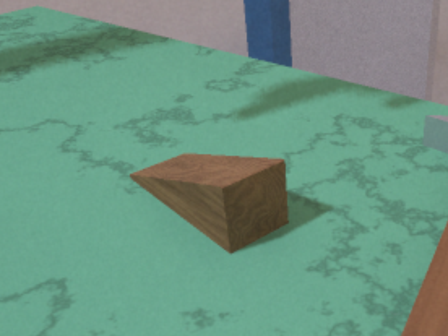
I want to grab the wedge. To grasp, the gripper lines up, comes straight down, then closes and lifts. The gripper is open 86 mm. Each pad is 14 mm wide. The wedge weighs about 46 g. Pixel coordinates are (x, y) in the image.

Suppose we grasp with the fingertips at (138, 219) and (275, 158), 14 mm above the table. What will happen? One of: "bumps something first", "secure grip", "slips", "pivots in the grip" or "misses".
secure grip
